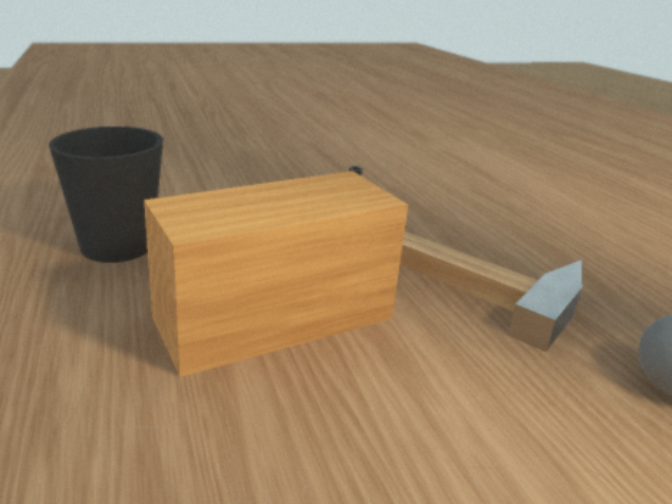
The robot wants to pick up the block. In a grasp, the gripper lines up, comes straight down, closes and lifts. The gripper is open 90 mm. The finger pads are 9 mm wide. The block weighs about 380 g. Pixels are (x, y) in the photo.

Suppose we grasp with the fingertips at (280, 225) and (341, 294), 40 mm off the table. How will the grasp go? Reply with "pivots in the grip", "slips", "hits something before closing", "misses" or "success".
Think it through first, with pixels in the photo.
Way in: clear.
The fingers overlap it by 39 mm from their tips.
Width at the pads: 59 mm
Once gripped, the pads press on it about 5° from head-on.
Weight: about 380 g
Center of mass: (275, 263), 21 mm horizontally from the middle of where it's gripped
The pads can hold that.
Answer: success
